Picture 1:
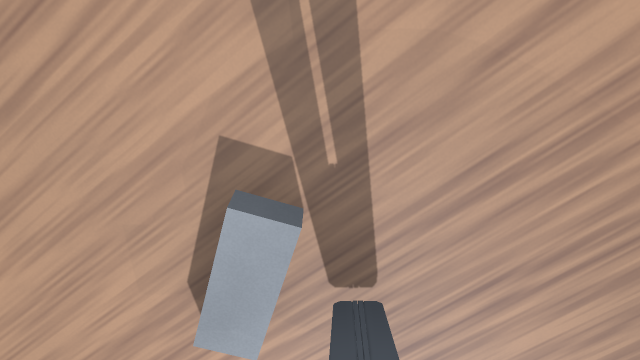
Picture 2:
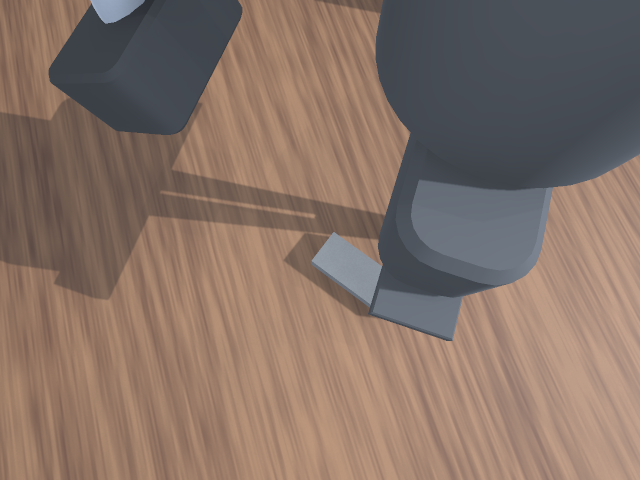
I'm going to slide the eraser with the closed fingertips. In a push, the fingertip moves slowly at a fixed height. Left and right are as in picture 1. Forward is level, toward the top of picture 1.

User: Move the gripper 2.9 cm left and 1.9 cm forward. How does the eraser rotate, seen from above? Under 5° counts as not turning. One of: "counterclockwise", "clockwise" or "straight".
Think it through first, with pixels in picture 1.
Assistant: The push goes from (357, 306) to (264, 255).
In picture 1, it goes mostly left.
The center of mass is at (246, 279).
The push's line passes above the center of mass.
Pushing left, above the center of mass, turns it counterclockwise.
Answer: counterclockwise
